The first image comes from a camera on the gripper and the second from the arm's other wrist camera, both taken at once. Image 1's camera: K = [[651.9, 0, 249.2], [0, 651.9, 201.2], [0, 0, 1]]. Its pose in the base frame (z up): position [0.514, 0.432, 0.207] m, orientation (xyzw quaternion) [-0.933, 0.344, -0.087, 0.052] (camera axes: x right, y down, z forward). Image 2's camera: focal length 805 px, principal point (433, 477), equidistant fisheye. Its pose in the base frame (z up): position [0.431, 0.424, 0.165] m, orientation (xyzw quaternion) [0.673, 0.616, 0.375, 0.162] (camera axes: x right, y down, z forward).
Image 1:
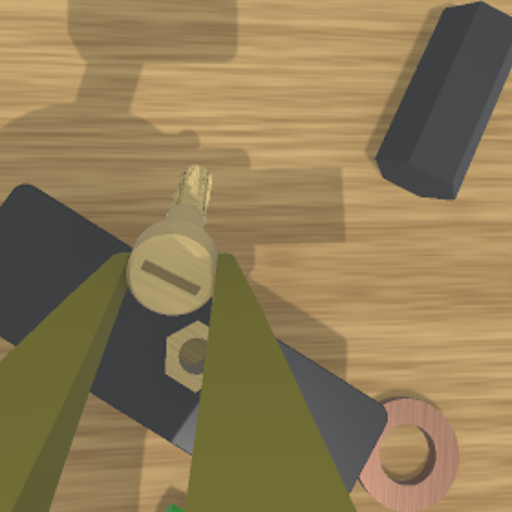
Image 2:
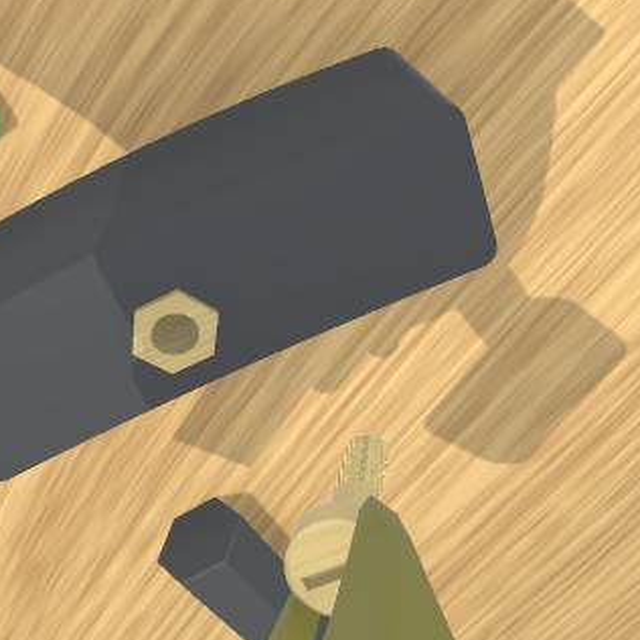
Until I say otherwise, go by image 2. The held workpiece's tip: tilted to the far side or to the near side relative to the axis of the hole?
Far side

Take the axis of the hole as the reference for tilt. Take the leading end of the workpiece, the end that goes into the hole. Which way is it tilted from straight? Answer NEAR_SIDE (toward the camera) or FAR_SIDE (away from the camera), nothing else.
FAR_SIDE

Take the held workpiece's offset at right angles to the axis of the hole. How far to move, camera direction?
30 mm toward the camera.

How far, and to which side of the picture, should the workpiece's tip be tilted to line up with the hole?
14° to the left

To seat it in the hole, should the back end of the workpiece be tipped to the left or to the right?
right
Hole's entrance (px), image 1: (196, 356)
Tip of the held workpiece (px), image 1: (195, 179)
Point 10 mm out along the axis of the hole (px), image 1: (198, 359)
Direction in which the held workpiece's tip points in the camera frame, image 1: [0.00, -0.35, 0.94]
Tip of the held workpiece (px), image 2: (367, 451)
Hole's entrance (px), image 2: (175, 334)
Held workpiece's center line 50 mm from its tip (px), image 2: (338, 569)
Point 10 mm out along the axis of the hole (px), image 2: (178, 366)
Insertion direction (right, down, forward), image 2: [-0.31, -0.68, 0.67]
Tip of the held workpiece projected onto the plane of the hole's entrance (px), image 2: (354, 415)
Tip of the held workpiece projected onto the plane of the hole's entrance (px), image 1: (193, 188)

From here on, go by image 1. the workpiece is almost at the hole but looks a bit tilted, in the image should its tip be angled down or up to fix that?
its tip should be angled down.

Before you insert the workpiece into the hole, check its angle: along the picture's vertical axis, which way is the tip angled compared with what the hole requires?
Up
